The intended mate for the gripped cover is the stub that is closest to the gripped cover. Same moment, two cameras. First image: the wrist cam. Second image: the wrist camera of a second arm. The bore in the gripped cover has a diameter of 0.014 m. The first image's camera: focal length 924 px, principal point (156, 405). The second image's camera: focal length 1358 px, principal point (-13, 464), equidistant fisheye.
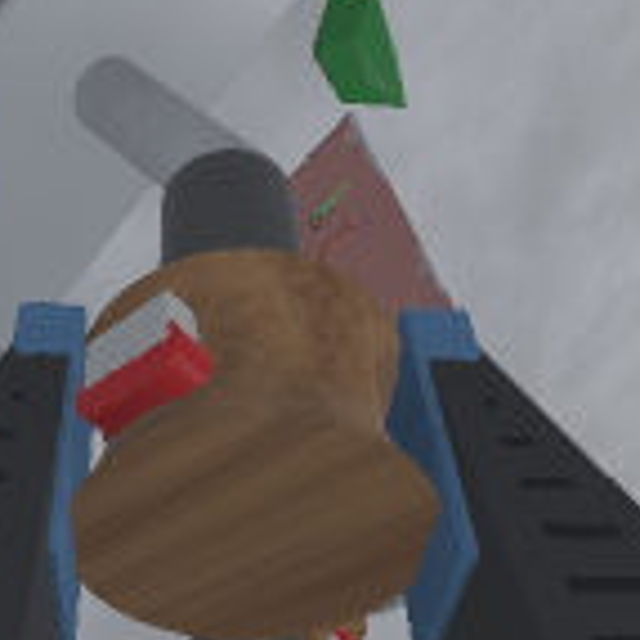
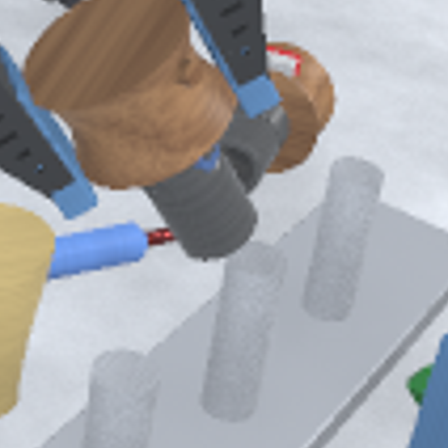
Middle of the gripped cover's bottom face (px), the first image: (227, 207)
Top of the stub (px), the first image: (251, 202)
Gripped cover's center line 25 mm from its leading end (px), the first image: (236, 334)
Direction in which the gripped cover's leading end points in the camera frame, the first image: [0.01, -0.72, 0.69]
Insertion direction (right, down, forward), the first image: [-0.54, -0.58, 0.61]
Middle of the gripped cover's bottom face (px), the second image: (218, 229)
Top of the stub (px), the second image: (257, 258)
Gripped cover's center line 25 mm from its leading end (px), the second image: (169, 147)
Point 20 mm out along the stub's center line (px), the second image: (272, 177)
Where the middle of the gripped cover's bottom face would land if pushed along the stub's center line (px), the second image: (215, 248)
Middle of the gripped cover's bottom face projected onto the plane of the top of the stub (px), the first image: (206, 191)

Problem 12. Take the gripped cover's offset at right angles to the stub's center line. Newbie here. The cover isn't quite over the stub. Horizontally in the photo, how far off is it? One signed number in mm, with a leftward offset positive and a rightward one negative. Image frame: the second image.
+9.0 mm

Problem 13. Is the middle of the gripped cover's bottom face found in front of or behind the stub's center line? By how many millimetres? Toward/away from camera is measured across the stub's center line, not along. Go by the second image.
0.7 mm behind

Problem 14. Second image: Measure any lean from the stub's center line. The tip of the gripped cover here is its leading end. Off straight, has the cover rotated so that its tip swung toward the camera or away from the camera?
Away from the camera

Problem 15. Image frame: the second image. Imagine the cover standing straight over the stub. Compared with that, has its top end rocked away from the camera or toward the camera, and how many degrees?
Toward the camera, 17 degrees.

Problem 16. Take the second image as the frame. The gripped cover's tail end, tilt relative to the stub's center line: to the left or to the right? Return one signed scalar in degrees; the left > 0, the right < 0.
+29

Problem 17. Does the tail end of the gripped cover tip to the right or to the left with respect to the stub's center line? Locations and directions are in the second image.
Left
